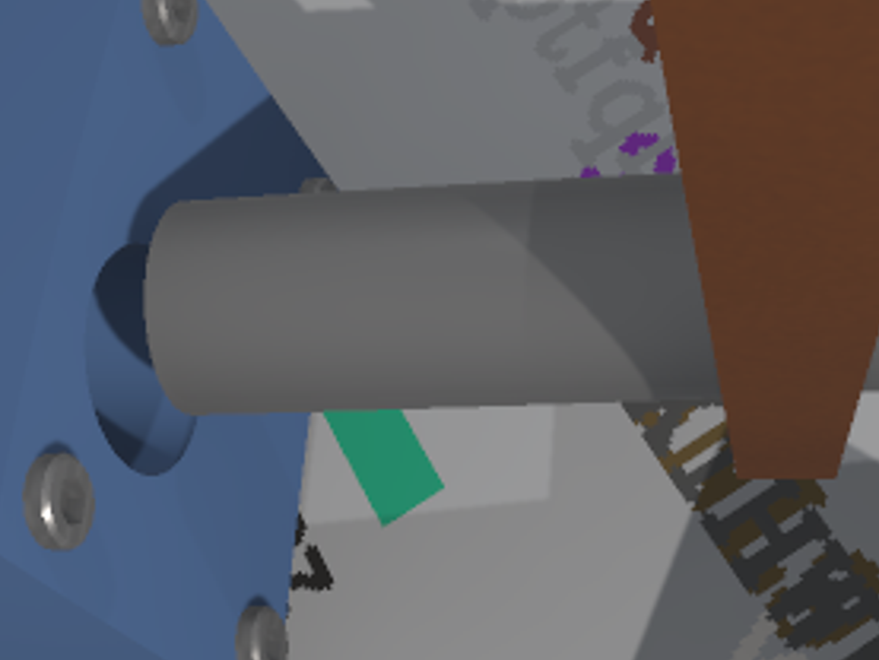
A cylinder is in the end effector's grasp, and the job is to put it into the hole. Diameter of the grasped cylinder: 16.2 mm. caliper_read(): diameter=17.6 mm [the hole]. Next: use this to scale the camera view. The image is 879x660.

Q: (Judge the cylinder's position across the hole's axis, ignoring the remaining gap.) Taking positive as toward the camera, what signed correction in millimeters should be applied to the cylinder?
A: +2.0 mm

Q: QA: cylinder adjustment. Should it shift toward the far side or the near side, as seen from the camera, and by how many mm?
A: Near side, 2.0 mm

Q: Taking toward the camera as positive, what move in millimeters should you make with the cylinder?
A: 2.0 mm

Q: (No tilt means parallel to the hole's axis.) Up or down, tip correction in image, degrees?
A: Down 3°

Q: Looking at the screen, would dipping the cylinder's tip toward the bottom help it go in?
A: Yes

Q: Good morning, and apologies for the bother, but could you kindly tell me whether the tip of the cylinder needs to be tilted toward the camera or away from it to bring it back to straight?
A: Away

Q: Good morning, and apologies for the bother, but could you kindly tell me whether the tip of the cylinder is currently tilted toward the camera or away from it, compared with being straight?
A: Toward

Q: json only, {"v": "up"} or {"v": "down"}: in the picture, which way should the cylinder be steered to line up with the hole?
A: {"v": "down"}
